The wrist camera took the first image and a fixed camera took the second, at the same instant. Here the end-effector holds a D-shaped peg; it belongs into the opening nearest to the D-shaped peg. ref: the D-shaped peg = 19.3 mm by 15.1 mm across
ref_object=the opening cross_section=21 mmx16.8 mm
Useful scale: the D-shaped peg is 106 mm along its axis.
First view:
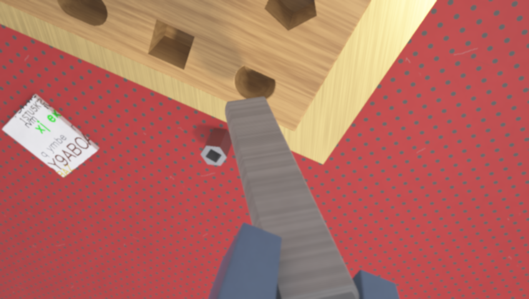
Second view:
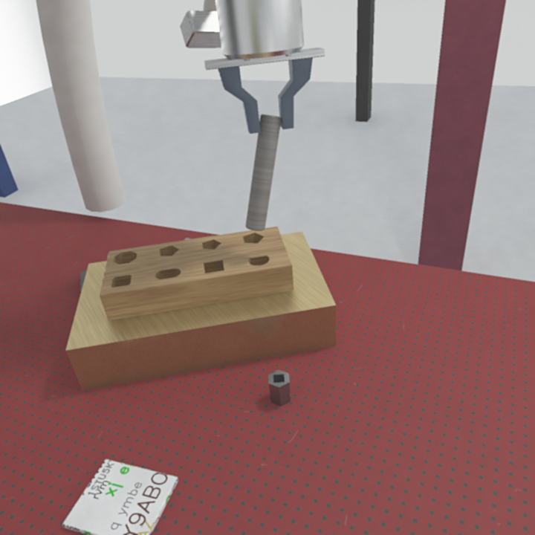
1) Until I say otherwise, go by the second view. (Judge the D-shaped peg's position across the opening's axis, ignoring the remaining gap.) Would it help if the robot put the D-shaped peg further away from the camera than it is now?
No
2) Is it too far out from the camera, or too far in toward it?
Too far out from the camera, 5 mm.
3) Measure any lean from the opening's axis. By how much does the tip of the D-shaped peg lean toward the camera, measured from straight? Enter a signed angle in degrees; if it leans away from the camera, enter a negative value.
15°
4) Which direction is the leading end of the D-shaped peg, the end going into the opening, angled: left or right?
left
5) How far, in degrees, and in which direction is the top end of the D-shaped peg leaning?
14° to the right
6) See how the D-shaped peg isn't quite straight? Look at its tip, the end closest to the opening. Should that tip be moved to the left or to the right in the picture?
Right
